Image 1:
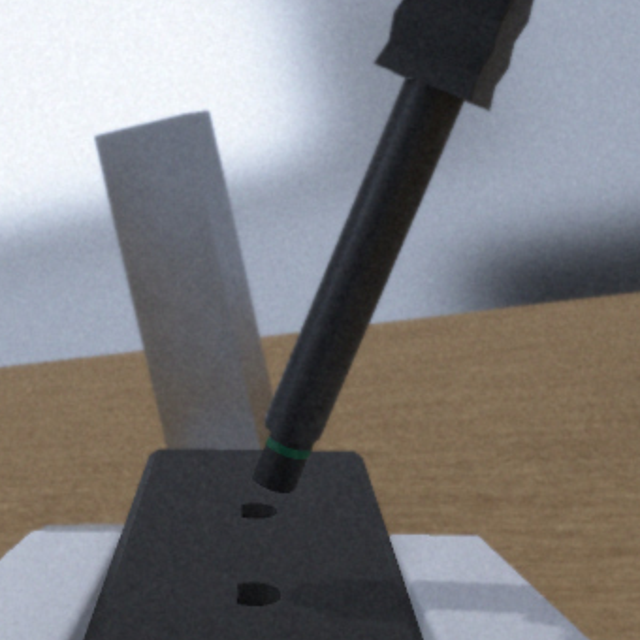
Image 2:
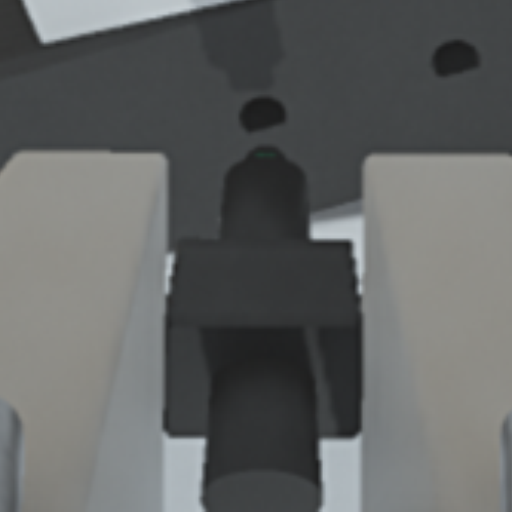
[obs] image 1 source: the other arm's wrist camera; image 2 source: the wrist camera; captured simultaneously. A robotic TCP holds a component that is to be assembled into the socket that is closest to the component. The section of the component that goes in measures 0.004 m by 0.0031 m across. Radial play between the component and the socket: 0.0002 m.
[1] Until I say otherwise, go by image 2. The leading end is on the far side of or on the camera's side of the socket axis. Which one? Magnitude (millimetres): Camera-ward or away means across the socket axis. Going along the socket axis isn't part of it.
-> 1.3 mm to the camera's side
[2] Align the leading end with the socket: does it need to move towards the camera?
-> no
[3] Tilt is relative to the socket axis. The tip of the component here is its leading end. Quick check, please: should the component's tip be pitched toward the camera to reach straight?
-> Yes
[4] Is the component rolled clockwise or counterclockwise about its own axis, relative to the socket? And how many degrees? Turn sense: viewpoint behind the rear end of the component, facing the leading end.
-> 19° clockwise
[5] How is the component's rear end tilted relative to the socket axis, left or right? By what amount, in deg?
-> 0°
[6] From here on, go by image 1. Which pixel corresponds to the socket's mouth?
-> [254, 593]
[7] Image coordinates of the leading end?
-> [270, 479]
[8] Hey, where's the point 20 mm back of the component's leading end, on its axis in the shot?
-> [369, 244]
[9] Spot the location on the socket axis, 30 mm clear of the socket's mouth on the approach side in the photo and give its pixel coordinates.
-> [258, 215]
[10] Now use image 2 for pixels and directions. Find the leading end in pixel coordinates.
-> [265, 167]
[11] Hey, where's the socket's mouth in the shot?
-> [263, 116]
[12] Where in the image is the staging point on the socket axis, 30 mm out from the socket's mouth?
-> [267, 346]
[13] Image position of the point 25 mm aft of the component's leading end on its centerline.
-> [264, 258]
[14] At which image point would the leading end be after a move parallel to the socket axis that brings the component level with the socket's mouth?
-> [264, 105]
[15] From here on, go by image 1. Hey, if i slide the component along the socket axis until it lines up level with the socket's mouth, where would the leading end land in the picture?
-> [269, 596]
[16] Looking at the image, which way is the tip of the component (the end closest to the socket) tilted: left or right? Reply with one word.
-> left
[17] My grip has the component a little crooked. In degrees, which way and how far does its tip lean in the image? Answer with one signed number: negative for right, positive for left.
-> 21°
